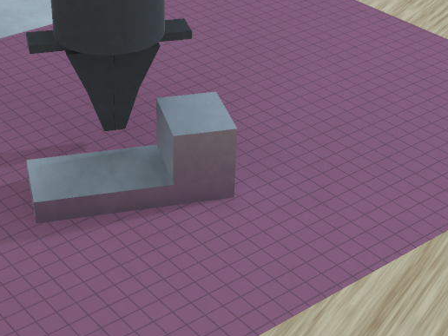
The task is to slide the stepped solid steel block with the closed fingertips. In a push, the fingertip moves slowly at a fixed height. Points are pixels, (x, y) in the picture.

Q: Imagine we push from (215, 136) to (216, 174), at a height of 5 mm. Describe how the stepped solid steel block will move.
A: It slides, and turns clockwise by about 25° (seen from above).
